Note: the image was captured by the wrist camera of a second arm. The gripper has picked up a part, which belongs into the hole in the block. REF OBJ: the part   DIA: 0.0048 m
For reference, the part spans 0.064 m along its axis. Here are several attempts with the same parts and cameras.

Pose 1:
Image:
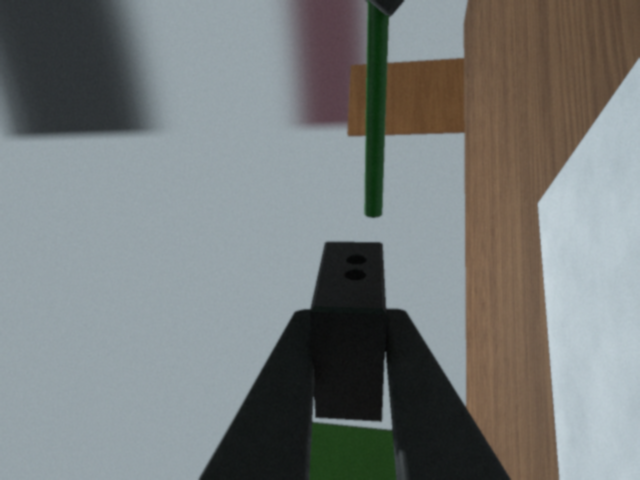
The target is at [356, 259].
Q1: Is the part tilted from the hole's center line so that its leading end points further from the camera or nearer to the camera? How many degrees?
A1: nearer, 4°

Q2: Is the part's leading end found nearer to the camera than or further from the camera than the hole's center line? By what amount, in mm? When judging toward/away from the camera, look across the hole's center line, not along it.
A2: nearer, 9.0 mm

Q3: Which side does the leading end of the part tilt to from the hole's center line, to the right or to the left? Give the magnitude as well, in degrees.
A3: 0°
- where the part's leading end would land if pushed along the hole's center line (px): [371, 274]
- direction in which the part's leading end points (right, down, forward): [0.02, 0.93, 0.38]

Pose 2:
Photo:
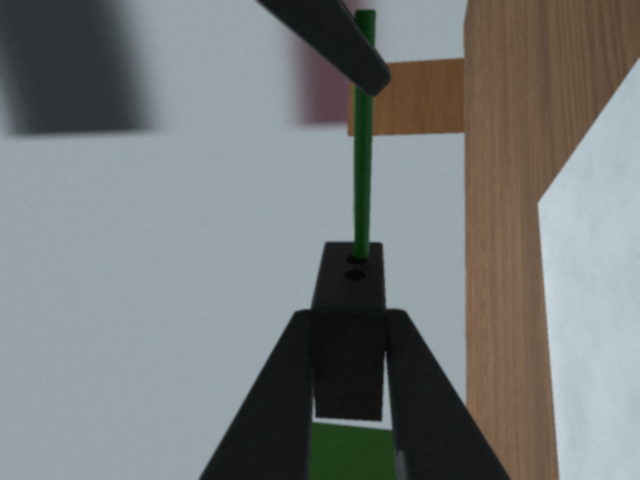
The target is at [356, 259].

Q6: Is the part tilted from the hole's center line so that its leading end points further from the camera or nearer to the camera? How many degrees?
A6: further, 3°

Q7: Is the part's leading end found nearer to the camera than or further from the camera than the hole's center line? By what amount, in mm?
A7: nearer, 0.1 mm

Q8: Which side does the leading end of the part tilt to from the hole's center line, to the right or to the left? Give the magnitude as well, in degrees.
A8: 0°
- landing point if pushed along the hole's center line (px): [360, 259]
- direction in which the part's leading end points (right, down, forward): [0.02, 0.88, 0.48]

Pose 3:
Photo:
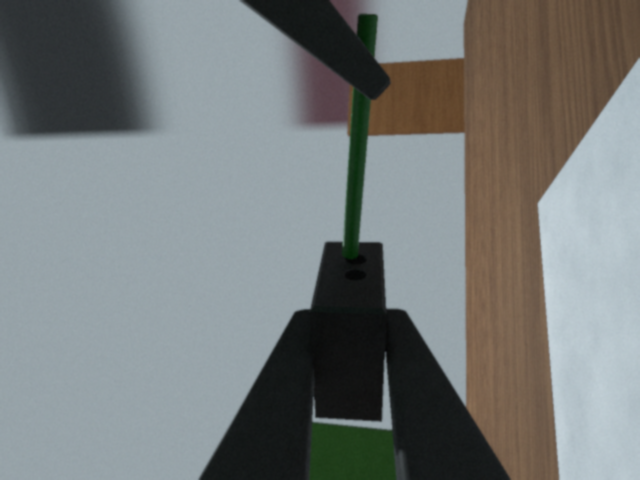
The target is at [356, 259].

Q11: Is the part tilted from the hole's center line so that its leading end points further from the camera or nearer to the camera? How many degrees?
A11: 0°

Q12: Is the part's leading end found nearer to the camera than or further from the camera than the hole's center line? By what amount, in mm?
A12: further, 1.0 mm

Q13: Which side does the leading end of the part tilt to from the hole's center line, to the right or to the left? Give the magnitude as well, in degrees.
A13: left, 4°
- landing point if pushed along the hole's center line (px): [349, 257]
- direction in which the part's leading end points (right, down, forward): [-0.04, 0.89, 0.45]

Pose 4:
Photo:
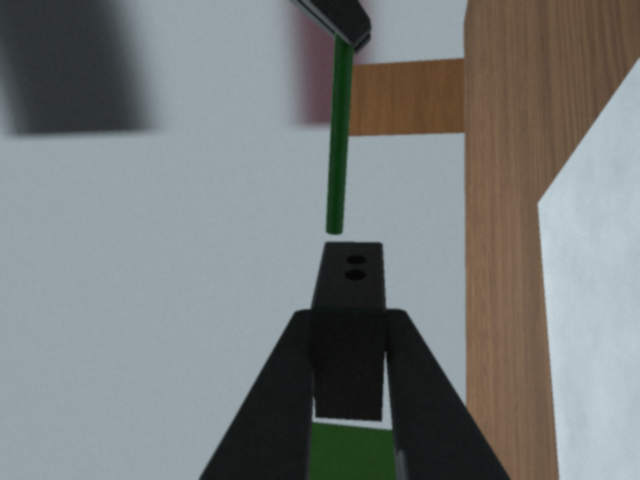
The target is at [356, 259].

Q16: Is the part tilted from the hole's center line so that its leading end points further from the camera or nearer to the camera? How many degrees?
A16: nearer, 12°

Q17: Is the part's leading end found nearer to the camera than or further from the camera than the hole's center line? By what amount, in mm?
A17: nearer, 7.6 mm

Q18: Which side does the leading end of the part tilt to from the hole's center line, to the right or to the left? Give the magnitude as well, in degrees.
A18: left, 4°
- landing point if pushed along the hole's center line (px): [334, 272]
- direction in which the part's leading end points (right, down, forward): [-0.05, 0.97, 0.25]
